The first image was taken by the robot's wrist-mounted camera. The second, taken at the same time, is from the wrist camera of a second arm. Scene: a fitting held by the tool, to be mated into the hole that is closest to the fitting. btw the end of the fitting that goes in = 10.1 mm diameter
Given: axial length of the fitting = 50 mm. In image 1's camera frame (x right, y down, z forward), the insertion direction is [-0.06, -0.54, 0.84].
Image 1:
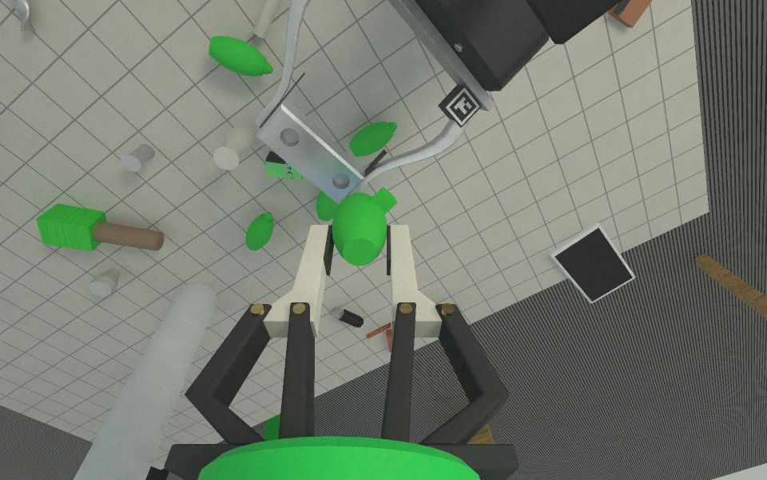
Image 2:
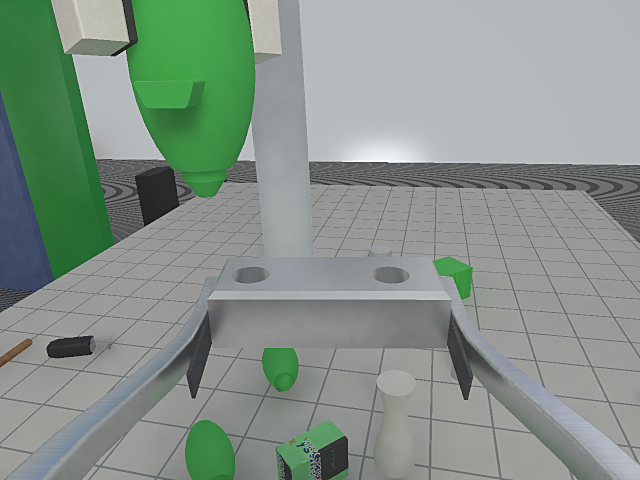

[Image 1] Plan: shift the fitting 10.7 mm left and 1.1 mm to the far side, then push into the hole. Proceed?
Yes. It's already straight, so go ahead.
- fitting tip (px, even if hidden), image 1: [359, 199]
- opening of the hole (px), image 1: [341, 181]
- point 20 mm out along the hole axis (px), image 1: [339, 196]
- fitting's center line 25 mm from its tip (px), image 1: [359, 222]
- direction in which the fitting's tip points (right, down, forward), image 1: [-0.06, -0.54, 0.84]
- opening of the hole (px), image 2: [250, 274]
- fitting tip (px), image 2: [206, 195]
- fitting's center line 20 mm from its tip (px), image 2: [197, 107]
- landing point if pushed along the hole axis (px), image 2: [216, 288]
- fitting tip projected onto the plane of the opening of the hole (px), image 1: [359, 180]
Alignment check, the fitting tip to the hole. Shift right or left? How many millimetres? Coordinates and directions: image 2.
9.1 mm right
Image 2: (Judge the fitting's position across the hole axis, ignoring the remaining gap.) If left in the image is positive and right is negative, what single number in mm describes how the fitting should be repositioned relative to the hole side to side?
-9.1 mm
